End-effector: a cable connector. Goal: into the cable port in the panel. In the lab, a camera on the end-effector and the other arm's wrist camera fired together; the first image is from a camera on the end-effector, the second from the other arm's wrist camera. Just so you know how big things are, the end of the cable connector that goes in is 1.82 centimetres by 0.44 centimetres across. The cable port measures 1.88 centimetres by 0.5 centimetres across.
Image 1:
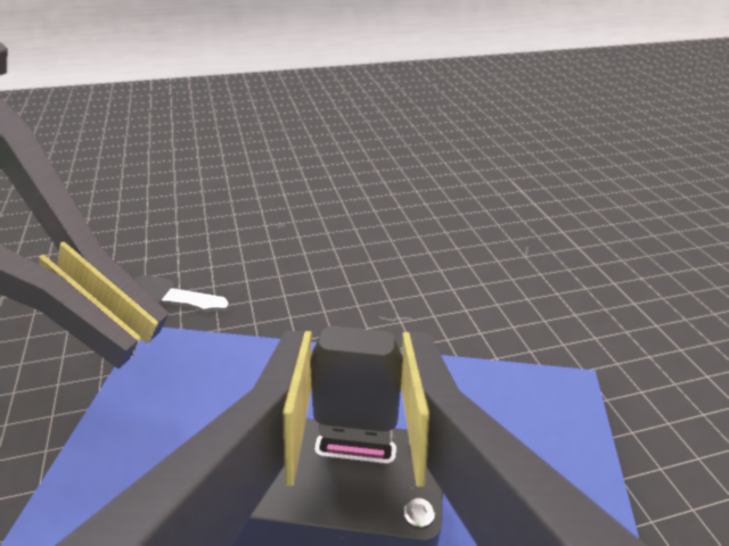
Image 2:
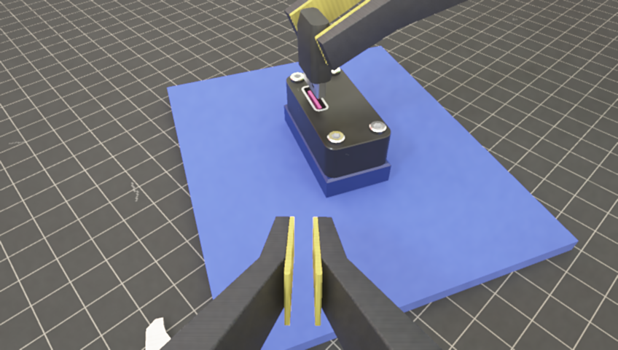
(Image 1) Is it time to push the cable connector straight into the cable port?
Yes. It's lined up and straight, so slide it straight in.

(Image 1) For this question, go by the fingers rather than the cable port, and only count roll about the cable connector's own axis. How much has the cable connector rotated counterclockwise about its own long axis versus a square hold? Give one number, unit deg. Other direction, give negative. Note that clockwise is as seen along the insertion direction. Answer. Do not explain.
-7
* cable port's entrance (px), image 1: (355, 447)
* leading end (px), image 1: (355, 434)
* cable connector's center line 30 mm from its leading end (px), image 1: (356, 348)
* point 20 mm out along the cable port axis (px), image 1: (356, 396)
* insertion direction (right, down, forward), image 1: [-0.02, 0.79, 0.61]
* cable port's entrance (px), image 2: (314, 97)
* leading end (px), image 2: (314, 87)
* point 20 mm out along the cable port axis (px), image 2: (314, 58)
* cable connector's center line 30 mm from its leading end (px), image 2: (314, 22)
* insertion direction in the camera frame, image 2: [0.01, 0.70, 0.71]
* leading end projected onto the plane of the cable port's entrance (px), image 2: (314, 97)
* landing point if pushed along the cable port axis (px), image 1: (355, 447)
